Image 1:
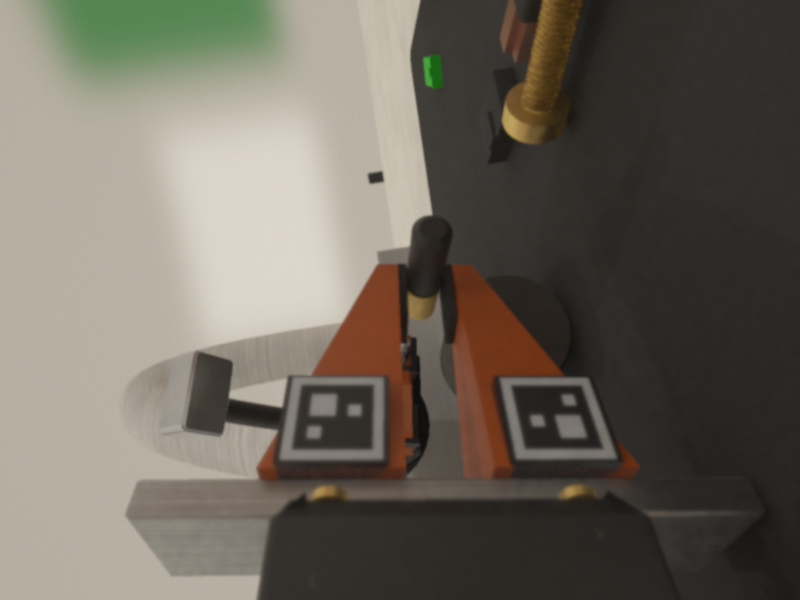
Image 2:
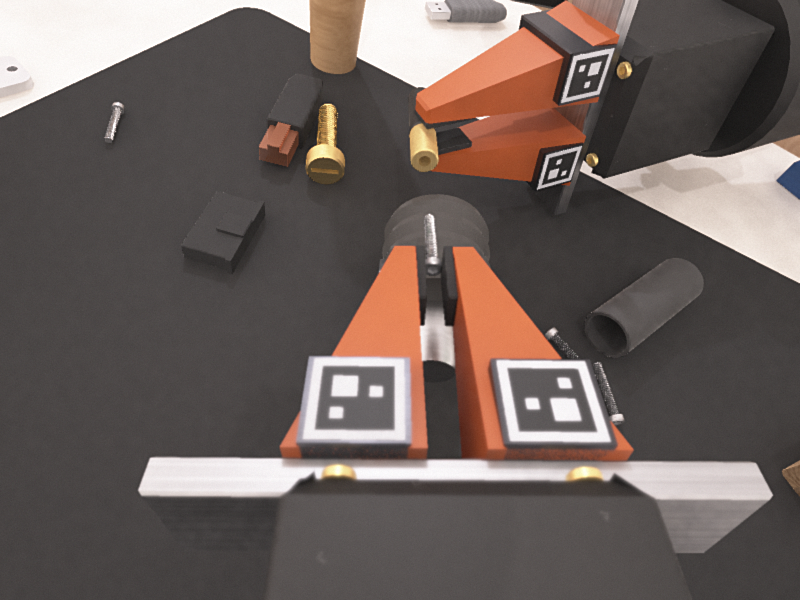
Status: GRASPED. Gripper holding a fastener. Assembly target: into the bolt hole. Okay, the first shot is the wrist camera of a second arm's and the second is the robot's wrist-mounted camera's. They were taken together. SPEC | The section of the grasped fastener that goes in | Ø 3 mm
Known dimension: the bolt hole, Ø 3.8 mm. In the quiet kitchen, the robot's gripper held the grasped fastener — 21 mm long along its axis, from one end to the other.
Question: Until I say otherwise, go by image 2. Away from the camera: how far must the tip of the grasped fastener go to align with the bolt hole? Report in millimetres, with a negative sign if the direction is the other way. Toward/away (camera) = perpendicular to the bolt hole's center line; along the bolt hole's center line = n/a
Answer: 2.0
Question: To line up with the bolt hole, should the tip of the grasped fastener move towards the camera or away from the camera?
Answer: Away
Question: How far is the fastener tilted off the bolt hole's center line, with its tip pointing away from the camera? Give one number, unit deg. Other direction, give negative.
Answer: 6
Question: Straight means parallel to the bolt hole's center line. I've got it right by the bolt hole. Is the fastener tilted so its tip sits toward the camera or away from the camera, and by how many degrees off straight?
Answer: Tip away from the camera, 6°
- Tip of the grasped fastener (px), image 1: (406, 341)
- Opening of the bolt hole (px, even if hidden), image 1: (418, 306)
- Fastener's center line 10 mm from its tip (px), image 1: (402, 351)
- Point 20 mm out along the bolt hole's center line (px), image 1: (414, 332)
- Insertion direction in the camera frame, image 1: [0.04, -0.42, -0.91]
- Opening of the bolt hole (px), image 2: (424, 161)
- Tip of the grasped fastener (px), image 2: (429, 218)
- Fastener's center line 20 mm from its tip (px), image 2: (432, 266)
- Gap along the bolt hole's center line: 29.0 mm
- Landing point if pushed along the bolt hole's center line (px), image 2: (424, 155)
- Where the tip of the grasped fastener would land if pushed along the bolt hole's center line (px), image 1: (411, 305)
